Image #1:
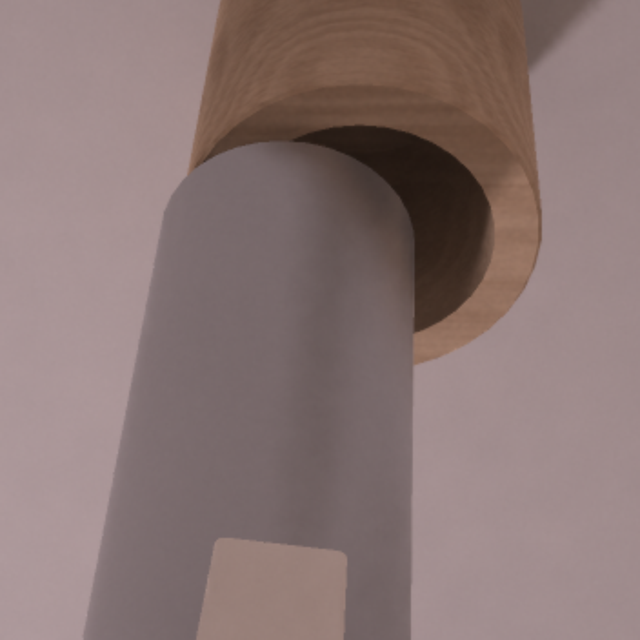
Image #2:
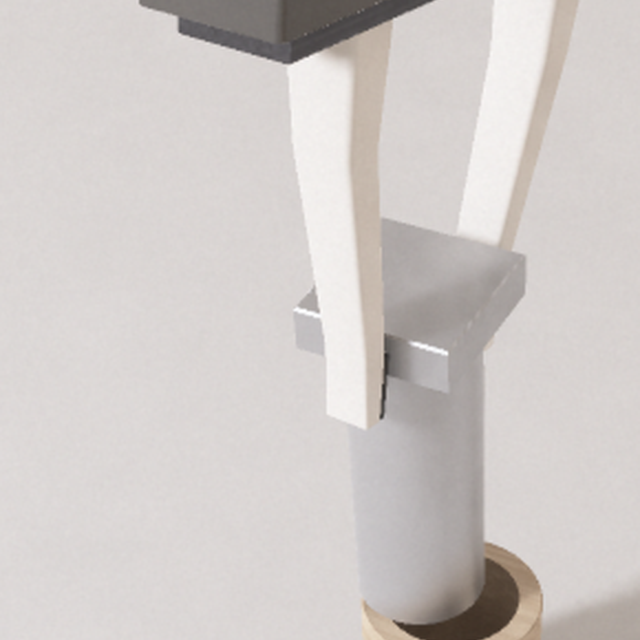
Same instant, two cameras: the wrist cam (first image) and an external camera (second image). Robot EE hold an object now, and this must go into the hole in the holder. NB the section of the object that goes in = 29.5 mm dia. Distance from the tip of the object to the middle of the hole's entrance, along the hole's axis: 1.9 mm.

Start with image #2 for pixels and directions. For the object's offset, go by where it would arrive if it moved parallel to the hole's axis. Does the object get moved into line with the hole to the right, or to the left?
right
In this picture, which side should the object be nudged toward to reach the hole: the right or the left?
It should be nudged toward the right.
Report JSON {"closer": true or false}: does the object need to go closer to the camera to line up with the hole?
{"closer": true}
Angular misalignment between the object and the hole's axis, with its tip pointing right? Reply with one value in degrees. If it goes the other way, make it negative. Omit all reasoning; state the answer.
1
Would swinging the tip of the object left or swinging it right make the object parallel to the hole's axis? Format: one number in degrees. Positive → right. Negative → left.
-1
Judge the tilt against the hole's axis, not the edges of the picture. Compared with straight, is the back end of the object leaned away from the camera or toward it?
Toward the camera
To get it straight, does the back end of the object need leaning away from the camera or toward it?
Away from the camera
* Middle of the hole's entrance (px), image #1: (358, 241)
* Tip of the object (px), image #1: (286, 247)
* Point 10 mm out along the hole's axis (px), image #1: (355, 298)
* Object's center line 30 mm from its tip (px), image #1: (267, 441)
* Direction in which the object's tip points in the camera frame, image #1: [0.08, -0.77, 0.63]
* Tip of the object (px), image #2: (421, 578)
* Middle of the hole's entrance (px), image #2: (451, 596)
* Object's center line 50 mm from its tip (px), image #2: (415, 416)
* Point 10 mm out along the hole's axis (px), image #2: (451, 565)
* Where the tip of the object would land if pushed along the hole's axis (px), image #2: (421, 584)
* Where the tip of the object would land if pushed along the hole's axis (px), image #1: (287, 237)
